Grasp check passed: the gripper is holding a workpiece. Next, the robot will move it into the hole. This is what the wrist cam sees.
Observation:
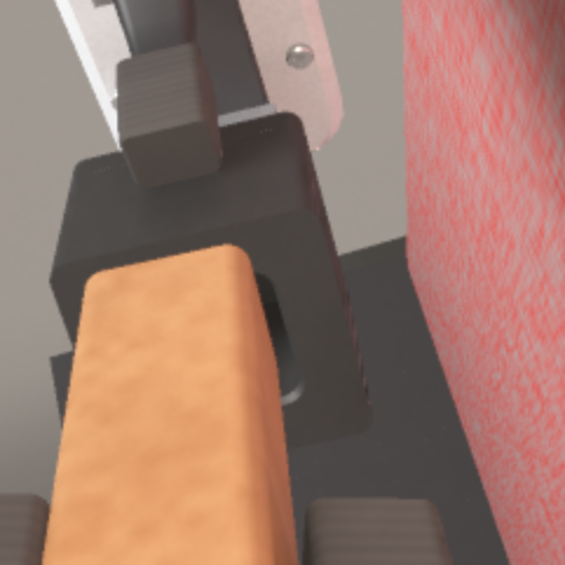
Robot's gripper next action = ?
Shift the workpiece 3.5 mm right and 14.1 mm away from the camera. Then guide it straight in.
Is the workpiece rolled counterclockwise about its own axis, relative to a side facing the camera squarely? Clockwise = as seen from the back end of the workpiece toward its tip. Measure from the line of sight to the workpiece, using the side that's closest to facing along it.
yes
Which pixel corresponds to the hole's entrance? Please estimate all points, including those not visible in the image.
[214, 351]
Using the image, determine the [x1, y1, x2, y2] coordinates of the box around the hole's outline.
[122, 272, 304, 426]
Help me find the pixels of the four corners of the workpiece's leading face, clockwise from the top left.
[79, 276], [244, 240], [281, 381], [122, 413]
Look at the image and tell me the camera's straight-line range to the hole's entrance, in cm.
14.2 cm
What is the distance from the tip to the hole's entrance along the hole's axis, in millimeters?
15.2
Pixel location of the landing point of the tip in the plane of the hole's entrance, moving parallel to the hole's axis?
[184, 246]
